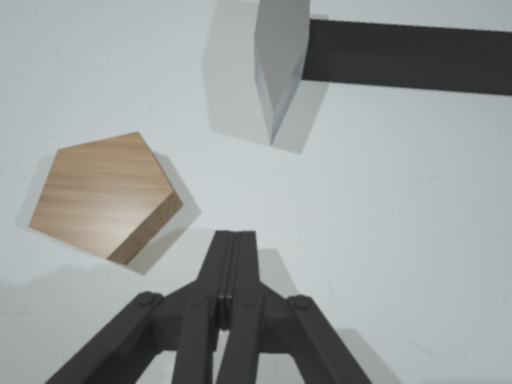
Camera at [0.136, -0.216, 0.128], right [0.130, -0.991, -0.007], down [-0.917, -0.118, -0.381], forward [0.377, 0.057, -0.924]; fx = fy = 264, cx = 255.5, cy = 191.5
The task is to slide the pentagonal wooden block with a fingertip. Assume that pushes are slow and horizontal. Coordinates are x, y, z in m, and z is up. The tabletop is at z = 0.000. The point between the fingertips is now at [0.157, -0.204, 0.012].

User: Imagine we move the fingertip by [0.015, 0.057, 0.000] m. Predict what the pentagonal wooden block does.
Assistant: It slides along with almost no turn.
